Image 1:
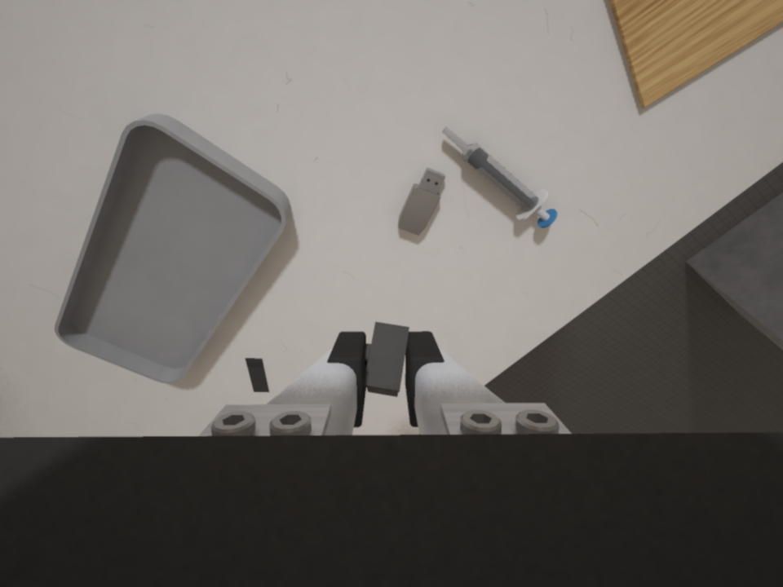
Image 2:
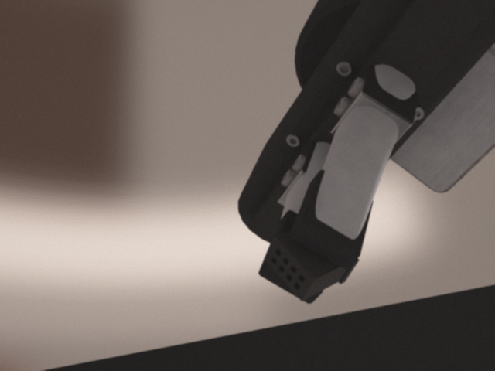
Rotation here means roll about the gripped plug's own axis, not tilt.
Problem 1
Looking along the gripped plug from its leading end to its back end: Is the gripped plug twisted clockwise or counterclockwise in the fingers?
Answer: Counterclockwise
